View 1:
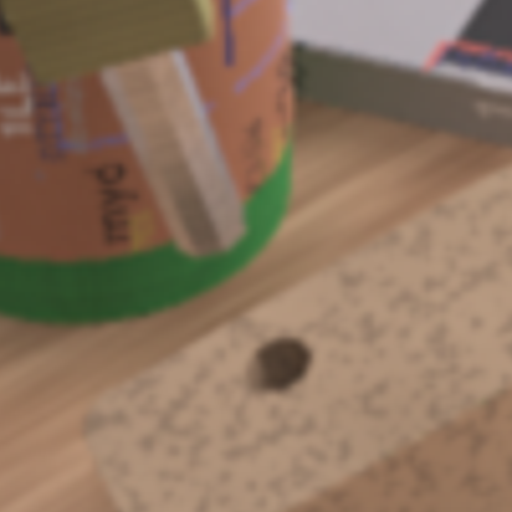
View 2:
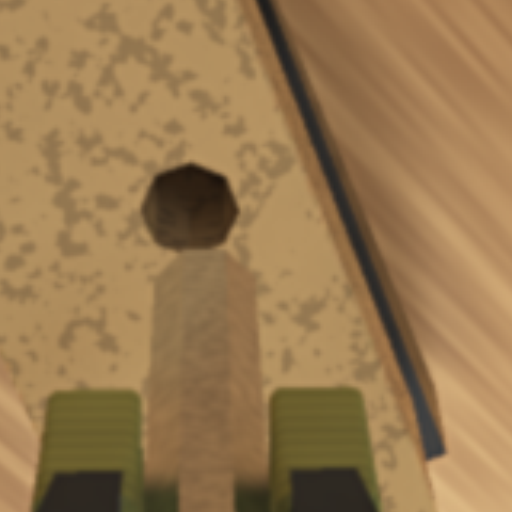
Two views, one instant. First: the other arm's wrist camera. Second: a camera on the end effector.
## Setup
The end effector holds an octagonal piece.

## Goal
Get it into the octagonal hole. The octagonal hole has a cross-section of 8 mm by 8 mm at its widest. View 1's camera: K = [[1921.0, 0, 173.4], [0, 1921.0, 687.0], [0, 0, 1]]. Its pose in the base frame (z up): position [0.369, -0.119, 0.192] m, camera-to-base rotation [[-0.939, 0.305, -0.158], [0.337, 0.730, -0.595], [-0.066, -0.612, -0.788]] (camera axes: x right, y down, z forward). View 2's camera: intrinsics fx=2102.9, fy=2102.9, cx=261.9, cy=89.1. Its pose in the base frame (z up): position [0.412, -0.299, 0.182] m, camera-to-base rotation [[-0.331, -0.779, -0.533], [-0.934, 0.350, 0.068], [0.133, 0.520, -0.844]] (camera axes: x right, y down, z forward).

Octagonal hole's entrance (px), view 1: (278, 364)
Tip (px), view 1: (211, 230)
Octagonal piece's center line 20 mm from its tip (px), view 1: (153, 92)
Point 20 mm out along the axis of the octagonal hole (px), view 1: (221, 251)
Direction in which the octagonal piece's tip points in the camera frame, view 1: [0.31, 0.50, 0.81]
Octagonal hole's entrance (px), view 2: (189, 209)
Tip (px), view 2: (204, 295)
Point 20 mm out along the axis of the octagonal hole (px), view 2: (187, 291)
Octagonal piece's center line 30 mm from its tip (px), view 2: (206, 487)
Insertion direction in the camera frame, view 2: [-0.03, -0.26, 0.97]
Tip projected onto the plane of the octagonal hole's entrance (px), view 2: (205, 204)
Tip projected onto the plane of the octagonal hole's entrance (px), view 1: (274, 357)

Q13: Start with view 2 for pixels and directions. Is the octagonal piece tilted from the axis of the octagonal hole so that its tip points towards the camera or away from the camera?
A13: Towards
